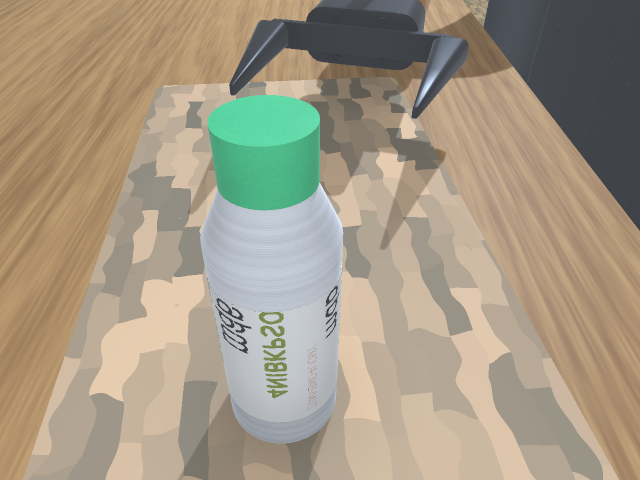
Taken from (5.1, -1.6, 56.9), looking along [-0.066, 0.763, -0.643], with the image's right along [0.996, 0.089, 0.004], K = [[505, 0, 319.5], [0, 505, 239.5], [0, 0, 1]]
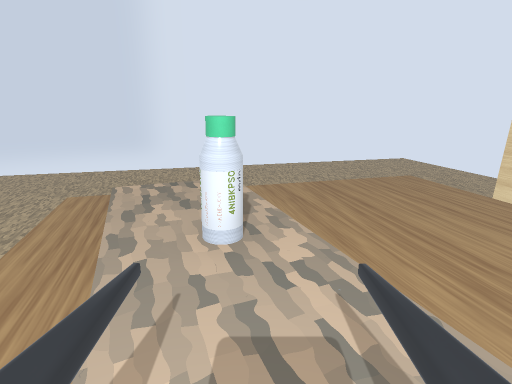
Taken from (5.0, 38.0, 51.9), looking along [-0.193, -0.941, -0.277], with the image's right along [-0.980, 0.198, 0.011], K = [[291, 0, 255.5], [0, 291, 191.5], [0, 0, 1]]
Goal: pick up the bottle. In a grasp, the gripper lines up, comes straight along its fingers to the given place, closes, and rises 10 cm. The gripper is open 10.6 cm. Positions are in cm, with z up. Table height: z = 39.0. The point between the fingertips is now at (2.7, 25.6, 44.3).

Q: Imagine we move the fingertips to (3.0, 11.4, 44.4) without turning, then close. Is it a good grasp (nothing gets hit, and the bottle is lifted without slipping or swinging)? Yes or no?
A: No

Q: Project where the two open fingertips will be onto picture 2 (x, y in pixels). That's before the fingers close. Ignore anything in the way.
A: (163, 189) and (276, 190)

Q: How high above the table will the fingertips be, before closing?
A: 5.4 cm
